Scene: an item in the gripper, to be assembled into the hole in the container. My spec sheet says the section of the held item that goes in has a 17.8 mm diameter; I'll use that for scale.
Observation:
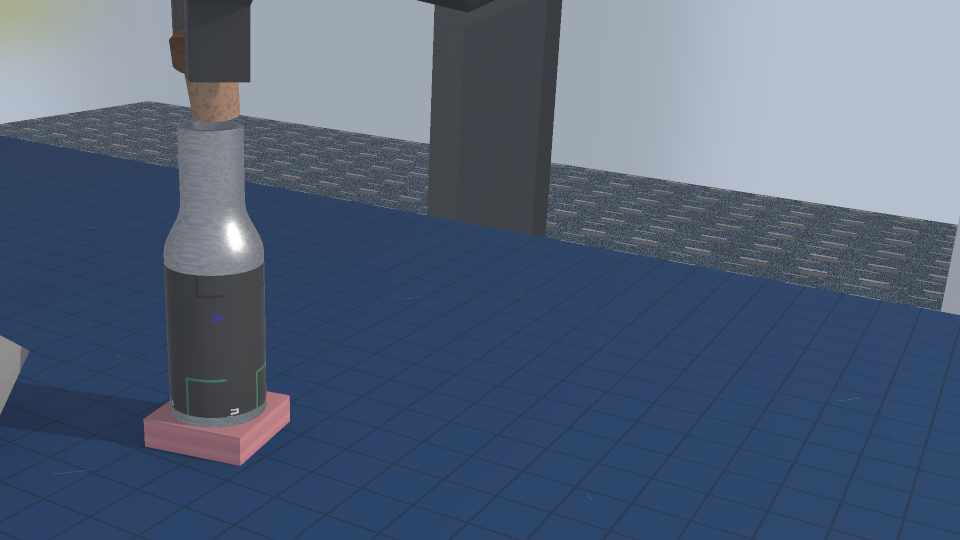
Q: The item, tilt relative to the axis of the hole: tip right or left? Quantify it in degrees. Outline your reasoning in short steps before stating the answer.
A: Tip at (216, 114)
10 mm back along its center line: (213, 86)
If it were straight, that would be at (215, 85)
The difference has a component of 2.8 px left
At about 2.96 px/mm, that's 2.8 / 2.96 = 0.9 mm
Its top leans asin(0.9 / 10) = 5° that way, so its tip points right
So: Right, 5°
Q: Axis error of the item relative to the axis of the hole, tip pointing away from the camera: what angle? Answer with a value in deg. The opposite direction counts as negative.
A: 9
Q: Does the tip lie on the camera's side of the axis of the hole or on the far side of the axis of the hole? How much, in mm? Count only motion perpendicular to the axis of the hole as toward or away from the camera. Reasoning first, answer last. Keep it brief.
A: Tip at (216, 114), hole at (210, 125)
Gap along the axis ≈ 4.9 mm
Pushed straight in, it lands at (216, 128)
Its miss has a component of 3.0 px towards the camera
Scale that way ≈ 0.51 px/mm
Offset = 3.0 / 0.51 = 5.9 mm
So: Camera's side, 5.9 mm
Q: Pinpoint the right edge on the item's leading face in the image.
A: (240, 112)
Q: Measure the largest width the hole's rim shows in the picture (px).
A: 53 px
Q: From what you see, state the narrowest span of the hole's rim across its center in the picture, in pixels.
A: 9 px
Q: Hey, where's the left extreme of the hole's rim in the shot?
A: (183, 125)
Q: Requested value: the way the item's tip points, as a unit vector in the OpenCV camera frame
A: [0.01, 0.88, 0.47]
